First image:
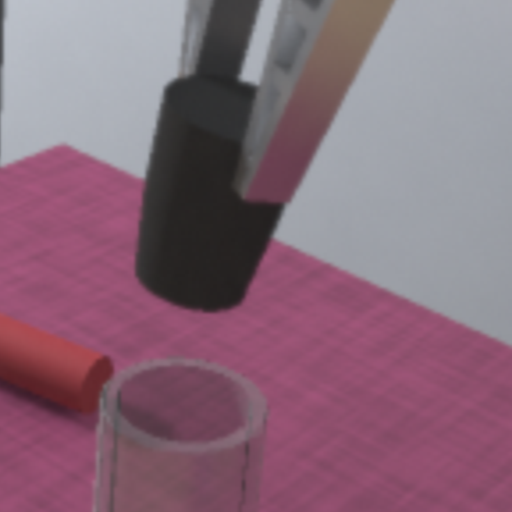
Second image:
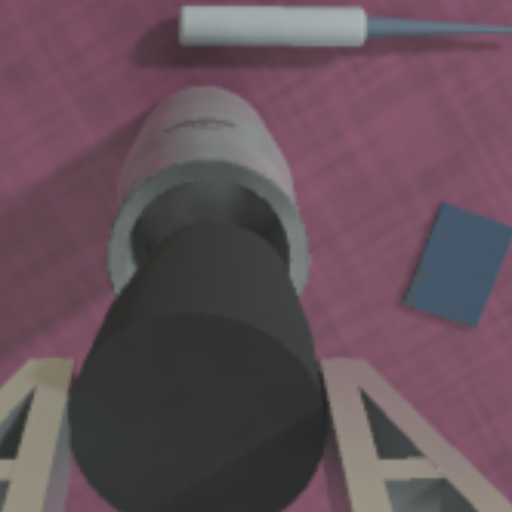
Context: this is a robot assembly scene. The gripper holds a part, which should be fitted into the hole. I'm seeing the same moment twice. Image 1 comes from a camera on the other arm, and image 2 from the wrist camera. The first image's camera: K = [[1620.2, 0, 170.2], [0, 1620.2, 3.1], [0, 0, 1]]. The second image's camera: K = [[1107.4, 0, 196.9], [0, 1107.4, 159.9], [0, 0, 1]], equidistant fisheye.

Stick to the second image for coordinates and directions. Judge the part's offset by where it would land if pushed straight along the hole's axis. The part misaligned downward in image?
No
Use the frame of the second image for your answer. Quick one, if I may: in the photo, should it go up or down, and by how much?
Down, 0.8 mm
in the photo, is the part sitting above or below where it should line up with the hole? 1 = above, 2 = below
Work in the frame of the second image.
1
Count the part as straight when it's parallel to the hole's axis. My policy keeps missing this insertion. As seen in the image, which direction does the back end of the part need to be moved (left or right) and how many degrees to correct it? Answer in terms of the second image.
Right, 4 degrees
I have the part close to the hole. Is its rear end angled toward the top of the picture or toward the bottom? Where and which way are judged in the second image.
Bottom
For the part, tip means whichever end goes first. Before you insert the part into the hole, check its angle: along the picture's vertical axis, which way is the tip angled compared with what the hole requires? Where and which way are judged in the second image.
Up
